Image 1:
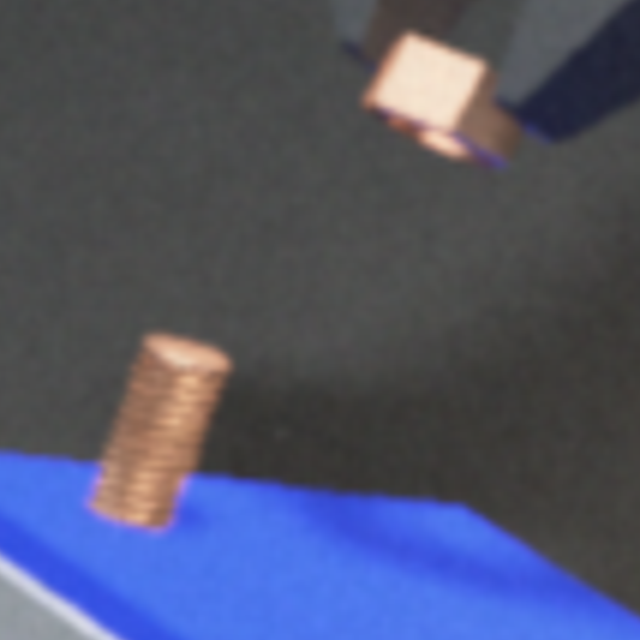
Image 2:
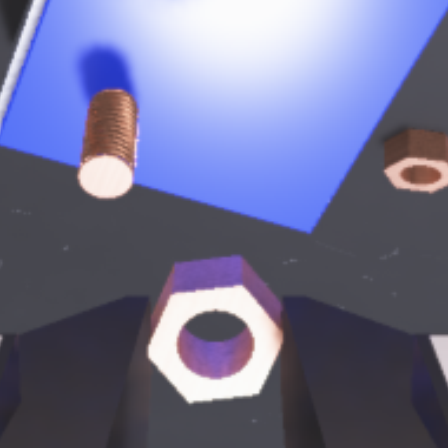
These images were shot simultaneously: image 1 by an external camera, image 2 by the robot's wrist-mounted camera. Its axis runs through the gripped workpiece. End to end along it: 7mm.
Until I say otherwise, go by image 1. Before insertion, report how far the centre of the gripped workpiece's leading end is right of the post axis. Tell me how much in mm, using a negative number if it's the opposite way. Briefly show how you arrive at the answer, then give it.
Leading end at [433, 138], post at [187, 351]
Gap along the axis ≈ 25.8 mm
Pushed straight on, it lands at [336, 407]
Its miss has a component of 160.0 px right
Scale that way ≈ 11.58 px/mm
Offset = 160.0 / 11.58 = 13.8 mm
=> 13.8

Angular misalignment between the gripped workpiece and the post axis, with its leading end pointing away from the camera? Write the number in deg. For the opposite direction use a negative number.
-16

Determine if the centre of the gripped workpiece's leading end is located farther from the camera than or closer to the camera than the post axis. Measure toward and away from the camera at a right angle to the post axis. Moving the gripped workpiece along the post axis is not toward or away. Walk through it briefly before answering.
Image 1: leading end at [433, 138], post at [187, 351]
Image 2: leading end at [215, 309], post at [105, 177]
Let g be the gap along the axis, d the offset away from image 1's camera, and s the offset to the right in image 1
s ≈ 13.8 mm
In image 1 it looks 24.1 mm out along the axis: 0.98 g + 0.21 d = 24.1
In image 2 it looks 13.4 mm out along the axis: 0.66 g - 0.58 d - 0.48 s = 13.4
Solving: g = 25.7 mm, d = -5.3 mm
=> Closer

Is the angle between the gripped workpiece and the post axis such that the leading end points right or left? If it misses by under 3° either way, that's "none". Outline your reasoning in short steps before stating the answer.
Leading end at [433, 138]
10 mm back along its center line: [485, 39]
If it were straight, that would be at [471, 33]
The difference has a component of 15.2 px right
At about 11.49 px/mm, that's 15.2 / 11.49 = 1.3 mm
Its rear end leans asin(1.3 / 10) = 7° that way, so its leading end points left
=> Left

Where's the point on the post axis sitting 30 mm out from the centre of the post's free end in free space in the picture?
[299, 39]

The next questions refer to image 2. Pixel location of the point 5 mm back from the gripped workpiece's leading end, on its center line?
[215, 334]

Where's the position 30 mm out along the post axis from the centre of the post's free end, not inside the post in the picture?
[85, 360]

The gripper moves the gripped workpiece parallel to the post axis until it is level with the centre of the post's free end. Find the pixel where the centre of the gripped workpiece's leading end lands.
[210, 159]
